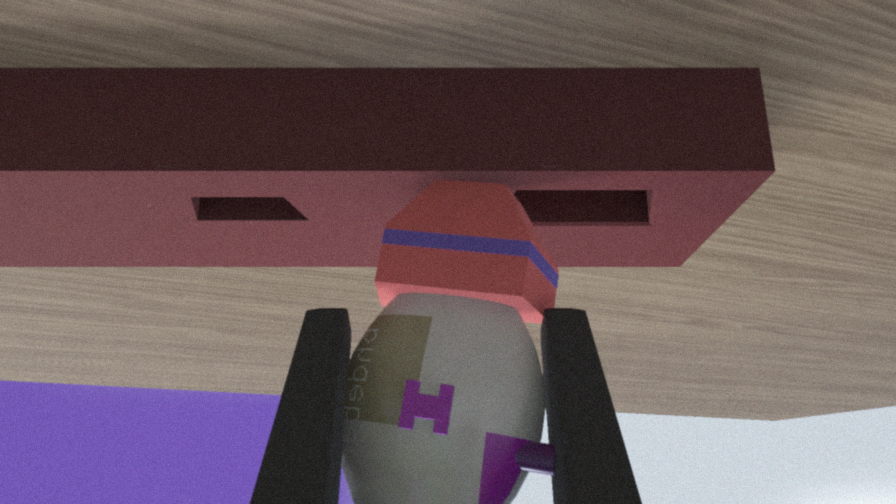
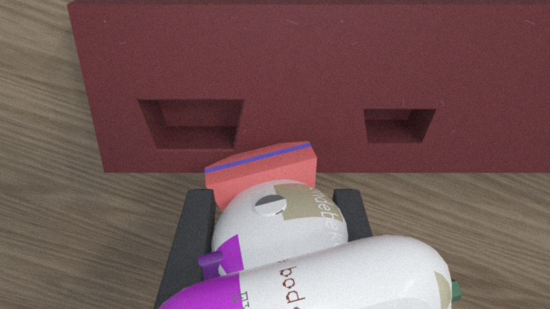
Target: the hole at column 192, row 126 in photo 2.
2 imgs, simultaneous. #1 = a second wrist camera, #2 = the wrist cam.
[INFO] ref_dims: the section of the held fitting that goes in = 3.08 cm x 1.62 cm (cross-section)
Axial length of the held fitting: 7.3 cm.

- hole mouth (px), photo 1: [577, 209]
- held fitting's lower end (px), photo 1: [474, 191]
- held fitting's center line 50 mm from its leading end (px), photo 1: [425, 490]
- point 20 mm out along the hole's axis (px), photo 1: [584, 312]
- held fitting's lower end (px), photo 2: [258, 160]
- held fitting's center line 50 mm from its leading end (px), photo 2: [287, 271]
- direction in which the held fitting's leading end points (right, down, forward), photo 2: [-0.16, -0.48, 0.86]
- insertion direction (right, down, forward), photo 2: [0.00, -0.50, 0.86]
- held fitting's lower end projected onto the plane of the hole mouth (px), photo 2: [258, 158]
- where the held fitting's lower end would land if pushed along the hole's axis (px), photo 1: [474, 184]

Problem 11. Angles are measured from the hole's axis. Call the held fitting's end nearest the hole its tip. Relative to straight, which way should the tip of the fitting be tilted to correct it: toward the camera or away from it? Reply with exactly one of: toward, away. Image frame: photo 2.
toward

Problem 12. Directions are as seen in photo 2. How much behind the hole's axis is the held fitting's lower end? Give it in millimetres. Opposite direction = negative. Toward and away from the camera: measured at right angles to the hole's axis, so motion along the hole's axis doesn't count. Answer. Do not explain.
6.7

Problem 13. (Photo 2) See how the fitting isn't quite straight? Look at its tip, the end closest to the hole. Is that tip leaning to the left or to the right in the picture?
Left

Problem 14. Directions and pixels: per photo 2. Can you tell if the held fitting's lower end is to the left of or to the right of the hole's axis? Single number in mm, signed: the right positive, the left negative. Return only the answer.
22.0

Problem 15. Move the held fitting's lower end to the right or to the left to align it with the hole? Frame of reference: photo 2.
left

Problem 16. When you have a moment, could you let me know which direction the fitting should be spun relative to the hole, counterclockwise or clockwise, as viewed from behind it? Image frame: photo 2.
Clockwise

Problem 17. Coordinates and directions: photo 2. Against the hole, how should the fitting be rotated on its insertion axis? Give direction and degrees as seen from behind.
Clockwise 11.2°

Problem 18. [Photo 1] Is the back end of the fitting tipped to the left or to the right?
left

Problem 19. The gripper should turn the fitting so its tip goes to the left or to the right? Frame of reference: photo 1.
So the tip goes to the left.

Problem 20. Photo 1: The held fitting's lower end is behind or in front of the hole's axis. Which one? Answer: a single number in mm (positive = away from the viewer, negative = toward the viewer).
-13.7

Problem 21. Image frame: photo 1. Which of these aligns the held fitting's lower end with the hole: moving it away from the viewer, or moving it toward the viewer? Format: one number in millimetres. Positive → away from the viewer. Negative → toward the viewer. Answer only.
13.7
